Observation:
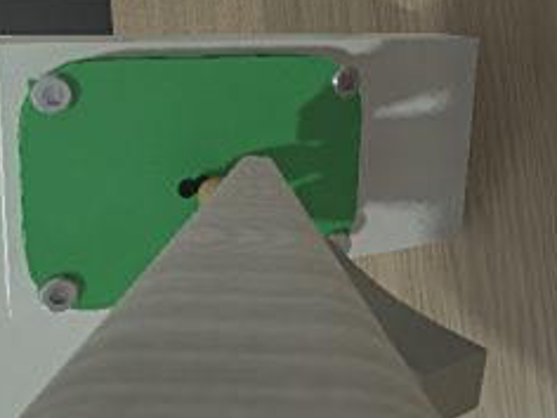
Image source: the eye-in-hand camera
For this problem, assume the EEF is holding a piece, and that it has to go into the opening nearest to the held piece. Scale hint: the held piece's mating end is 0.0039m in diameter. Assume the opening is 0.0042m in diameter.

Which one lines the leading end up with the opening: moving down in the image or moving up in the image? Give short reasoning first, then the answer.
Leading end at (201, 183), opening at (187, 188)
Gap along the axis ≈ 1.6 mm
Pushed straight in, it lands at (198, 181)
Its miss has a component of 5.2 px up in the image
Scale that way ≈ 4.76 px/mm
Offset = 5.2 / 4.76 = 1.1 mm
Final answer: down

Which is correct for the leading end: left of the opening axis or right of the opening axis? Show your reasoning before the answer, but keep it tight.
Leading end at (201, 183), opening at (187, 188)
Gap along the axis ≈ 1.6 mm
Pushed straight in, it lands at (198, 181)
Its miss has a component of 11.1 px right
Scale that way ≈ 4.81 px/mm
Offset = 11.1 / 4.81 = 2.3 mm
Final answer: right

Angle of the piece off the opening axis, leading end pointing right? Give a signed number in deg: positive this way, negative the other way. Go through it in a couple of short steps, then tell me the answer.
Leading end at (201, 183)
50 mm back along its center line: (359, 316)
If it were straight, that would be at (329, 298)
The difference has a component of 33.5 px right
At about 6.77 px/mm, that's 33.5 / 6.77 = 4.9 mm
Its tail end leans asin(4.9 / 50) = 6° that way, so its leading end points left
Final answer: -6

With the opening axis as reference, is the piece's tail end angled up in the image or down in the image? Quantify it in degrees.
5 degrees down

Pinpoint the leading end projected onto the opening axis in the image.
(190, 190)
